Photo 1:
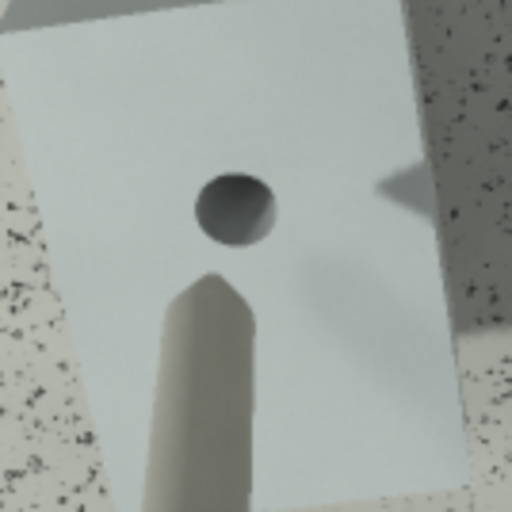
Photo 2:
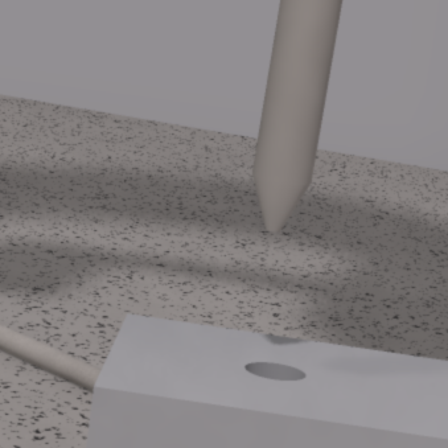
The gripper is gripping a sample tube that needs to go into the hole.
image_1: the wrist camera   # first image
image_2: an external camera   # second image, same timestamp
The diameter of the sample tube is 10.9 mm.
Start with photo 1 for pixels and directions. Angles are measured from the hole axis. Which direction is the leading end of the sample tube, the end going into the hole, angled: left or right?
left

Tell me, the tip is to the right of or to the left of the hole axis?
Left

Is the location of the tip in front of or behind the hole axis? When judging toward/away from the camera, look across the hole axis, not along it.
In front

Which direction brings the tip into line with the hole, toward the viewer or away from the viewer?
Away
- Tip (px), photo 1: (212, 281)
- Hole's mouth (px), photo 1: (236, 210)
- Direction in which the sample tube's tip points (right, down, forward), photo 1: [-0.03, -0.42, 0.91]
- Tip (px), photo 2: (273, 230)
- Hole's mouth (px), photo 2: (275, 371)
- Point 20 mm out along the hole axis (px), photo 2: (290, 267)
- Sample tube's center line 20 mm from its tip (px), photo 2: (291, 122)
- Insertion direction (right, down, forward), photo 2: [-0.13, 0.95, 0.27]
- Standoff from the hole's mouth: 0.027 m
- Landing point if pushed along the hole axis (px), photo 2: (252, 369)
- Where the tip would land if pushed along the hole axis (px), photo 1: (225, 184)
